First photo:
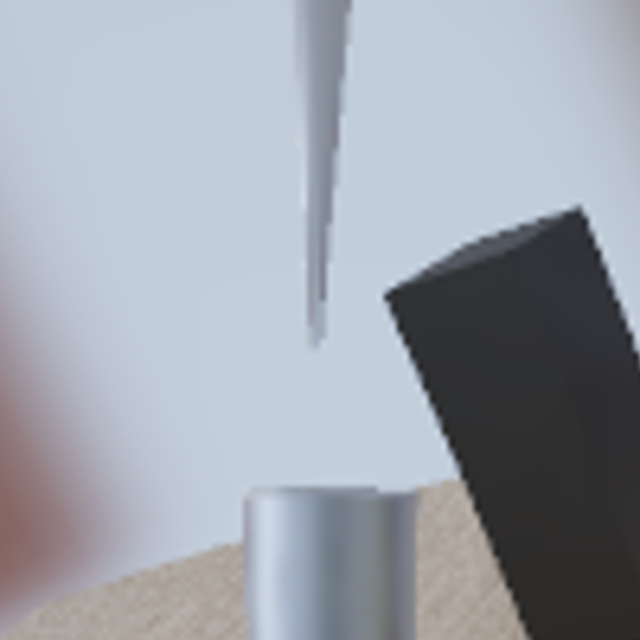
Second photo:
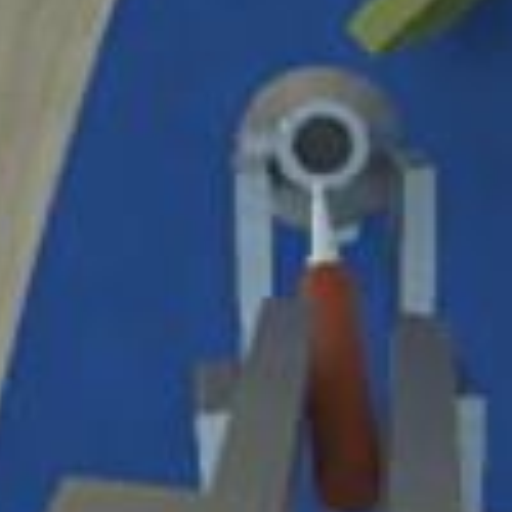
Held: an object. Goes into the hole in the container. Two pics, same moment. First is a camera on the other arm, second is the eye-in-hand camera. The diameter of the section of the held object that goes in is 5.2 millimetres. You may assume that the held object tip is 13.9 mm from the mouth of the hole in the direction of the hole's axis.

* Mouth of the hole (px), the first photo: (330, 490)
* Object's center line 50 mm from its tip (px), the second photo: (333, 337)
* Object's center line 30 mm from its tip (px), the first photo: (320, 31)
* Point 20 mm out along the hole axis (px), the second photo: (323, 143)
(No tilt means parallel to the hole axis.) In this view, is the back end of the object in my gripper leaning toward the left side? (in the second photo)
No
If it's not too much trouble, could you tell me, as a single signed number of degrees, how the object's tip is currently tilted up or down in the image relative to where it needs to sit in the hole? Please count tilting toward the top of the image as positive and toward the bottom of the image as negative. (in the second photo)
+24°
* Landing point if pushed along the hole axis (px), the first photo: (315, 492)
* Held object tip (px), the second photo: (317, 184)
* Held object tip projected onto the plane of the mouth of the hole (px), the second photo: (317, 182)
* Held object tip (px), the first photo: (315, 346)
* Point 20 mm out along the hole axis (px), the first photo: (331, 290)
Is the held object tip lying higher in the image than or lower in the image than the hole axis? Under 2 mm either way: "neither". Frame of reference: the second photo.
Lower
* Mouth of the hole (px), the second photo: (322, 145)
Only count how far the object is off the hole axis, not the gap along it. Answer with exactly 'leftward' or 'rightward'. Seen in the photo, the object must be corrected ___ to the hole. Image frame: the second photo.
rightward
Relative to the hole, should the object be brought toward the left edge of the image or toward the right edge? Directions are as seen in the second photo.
It should be brought toward the right edge.
